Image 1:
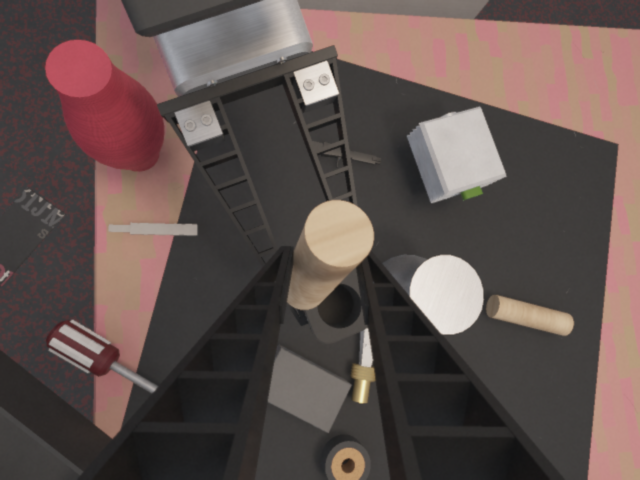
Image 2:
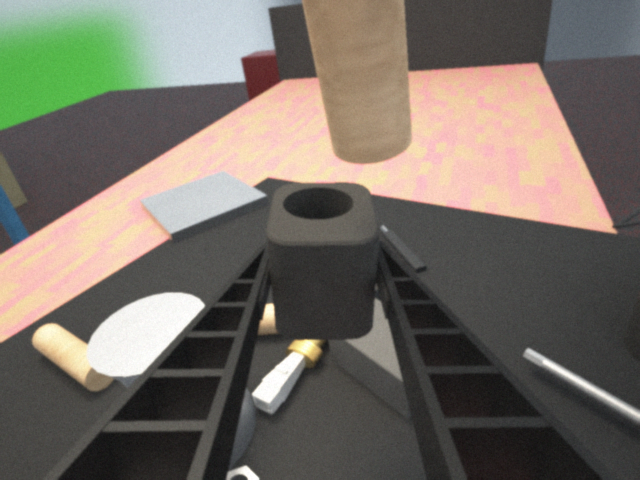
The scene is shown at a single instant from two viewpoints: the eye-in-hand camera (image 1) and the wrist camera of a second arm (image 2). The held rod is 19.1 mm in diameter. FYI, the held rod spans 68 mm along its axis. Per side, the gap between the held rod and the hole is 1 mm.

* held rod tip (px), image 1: (303, 286)
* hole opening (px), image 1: (339, 305)
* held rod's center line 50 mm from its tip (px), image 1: (327, 251)
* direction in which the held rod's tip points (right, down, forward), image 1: [-0.18, 0.32, 0.93]
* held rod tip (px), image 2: (371, 142)
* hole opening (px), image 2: (318, 202)
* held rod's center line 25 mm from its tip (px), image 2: (357, 32)
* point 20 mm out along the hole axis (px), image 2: (317, 136)
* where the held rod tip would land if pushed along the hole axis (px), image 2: (367, 226)
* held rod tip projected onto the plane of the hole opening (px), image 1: (302, 286)
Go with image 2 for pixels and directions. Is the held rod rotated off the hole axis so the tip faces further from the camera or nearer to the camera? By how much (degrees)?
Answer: further, 10°
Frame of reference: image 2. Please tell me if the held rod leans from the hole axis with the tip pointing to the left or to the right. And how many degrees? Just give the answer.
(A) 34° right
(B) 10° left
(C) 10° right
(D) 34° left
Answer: C
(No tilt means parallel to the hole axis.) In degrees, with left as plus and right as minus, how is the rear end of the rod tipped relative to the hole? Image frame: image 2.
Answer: +10°
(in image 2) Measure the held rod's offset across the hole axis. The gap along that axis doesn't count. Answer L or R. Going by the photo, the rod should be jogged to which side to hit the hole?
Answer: L
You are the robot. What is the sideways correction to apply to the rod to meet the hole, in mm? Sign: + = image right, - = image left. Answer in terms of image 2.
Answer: -13.9 mm
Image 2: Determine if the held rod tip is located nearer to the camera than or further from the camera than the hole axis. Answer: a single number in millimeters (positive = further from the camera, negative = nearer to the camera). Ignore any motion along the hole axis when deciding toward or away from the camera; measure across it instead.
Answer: -14.1
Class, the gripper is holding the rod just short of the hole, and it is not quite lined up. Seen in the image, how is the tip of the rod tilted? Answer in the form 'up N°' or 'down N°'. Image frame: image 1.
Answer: down 13°
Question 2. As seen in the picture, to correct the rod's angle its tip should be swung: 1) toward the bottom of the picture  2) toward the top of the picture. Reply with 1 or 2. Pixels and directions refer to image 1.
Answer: 2
